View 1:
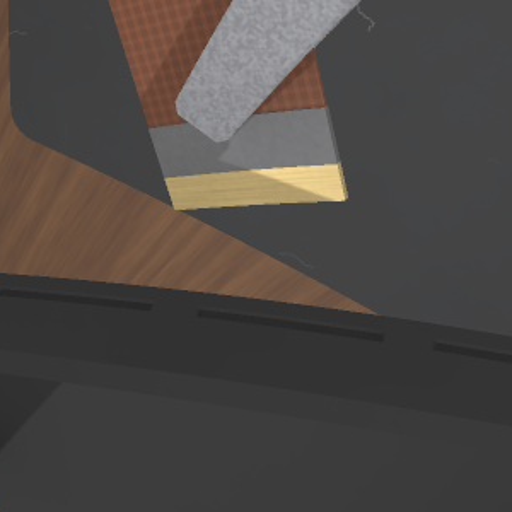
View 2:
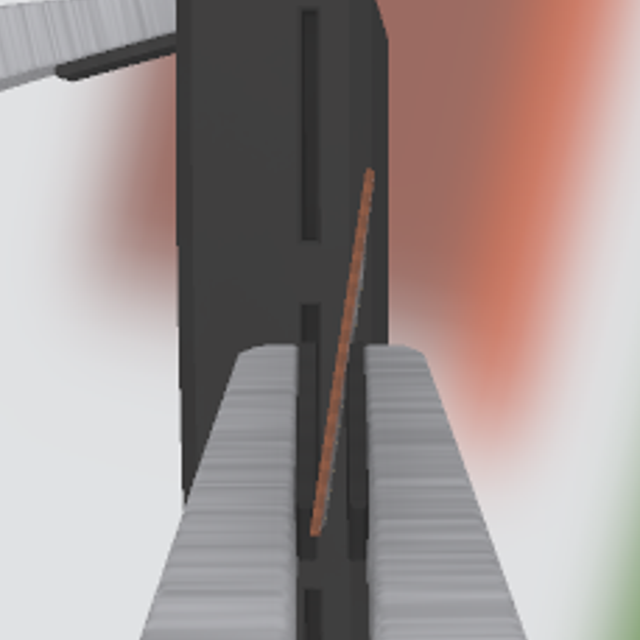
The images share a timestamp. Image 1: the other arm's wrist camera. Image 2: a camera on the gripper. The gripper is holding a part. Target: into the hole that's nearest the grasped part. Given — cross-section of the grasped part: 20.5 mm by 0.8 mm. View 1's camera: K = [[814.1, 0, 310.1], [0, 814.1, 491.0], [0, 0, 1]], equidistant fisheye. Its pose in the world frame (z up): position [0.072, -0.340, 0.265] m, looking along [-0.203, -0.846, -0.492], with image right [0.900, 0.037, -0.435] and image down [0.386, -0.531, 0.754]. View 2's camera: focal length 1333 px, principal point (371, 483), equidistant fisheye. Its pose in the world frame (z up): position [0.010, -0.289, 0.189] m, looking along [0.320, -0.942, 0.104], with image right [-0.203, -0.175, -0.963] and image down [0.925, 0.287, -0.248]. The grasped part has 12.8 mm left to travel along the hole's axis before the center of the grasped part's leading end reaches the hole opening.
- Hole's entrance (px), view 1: (287, 322)
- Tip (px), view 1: (256, 203)
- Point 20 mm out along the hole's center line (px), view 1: (282, 161)
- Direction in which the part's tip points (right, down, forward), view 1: [0.21, 0.72, 0.66]
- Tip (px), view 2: (339, 398)
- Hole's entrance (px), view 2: (310, 419)
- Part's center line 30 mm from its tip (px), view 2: (341, 361)
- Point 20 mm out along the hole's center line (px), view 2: (286, 463)
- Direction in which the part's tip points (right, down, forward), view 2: [-0.03, 0.01, 1.00]
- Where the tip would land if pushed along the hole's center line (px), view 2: (349, 377)
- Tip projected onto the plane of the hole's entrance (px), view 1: (262, 299)
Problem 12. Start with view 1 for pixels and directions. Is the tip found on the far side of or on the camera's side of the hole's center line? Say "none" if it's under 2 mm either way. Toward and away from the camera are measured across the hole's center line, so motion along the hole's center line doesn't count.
Far side
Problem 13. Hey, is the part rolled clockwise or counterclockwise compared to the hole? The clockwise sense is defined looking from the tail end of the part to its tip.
Clockwise
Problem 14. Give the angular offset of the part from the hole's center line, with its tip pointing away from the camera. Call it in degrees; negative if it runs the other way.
-8.2
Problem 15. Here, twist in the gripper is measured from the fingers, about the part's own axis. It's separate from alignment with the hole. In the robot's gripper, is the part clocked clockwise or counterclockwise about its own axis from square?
Clockwise
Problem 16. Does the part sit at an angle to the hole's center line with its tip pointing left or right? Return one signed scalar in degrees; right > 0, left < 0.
+11.4
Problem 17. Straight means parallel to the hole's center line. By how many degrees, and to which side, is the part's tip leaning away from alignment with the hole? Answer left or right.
11.4 degrees, right
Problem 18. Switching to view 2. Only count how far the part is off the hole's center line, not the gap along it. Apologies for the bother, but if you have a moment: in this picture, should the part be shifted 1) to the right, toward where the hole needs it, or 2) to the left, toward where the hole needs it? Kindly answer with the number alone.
2
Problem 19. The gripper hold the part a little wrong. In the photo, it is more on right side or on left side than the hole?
Right side
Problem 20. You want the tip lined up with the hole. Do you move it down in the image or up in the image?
Down
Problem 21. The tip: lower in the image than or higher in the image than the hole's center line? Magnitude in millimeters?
Higher, 4.0 mm
